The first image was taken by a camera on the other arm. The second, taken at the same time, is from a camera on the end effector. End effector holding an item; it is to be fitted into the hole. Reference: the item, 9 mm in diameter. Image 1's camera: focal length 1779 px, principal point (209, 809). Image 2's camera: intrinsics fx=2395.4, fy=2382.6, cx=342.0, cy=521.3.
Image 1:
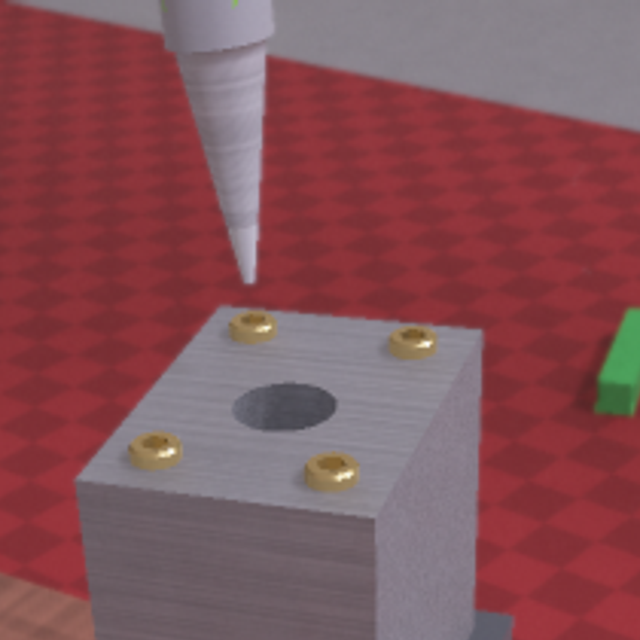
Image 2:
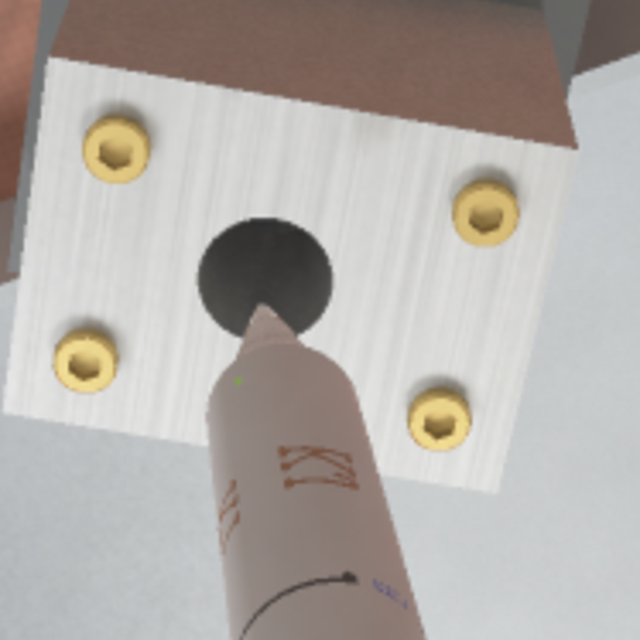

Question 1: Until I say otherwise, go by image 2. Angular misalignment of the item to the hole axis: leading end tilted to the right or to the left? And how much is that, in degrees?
4.9° left
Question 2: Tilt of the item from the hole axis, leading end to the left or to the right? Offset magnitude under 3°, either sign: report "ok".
left
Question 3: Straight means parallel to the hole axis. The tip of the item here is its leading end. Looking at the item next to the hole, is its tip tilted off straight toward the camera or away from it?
Its tip is tilted off away from the camera.
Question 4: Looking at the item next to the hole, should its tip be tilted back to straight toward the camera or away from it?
Its tip should be tilted back toward the camera.
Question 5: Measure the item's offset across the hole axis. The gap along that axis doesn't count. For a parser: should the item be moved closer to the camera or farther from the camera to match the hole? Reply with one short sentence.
It should be moved farther from the camera.
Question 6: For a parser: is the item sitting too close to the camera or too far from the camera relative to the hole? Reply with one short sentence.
It is too close to the camera.
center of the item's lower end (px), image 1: (249, 282)
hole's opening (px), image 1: (284, 406)
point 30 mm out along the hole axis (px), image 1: (269, 69)
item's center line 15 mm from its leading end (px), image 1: (227, 104)
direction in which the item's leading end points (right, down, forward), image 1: [0.13, 0.83, 0.54]
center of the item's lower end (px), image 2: (262, 311)
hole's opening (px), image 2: (265, 281)
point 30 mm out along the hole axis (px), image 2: (249, 469)
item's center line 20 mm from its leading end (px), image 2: (282, 416)
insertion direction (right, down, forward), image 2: [0.00, -0.47, 0.88]
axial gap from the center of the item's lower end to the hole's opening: 11.9 mm
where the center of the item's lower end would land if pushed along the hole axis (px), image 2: (267, 245)
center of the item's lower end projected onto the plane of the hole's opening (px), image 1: (256, 405)
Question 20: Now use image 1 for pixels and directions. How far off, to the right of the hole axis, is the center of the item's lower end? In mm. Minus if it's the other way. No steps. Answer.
-2.6
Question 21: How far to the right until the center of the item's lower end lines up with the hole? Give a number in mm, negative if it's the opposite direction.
2.6
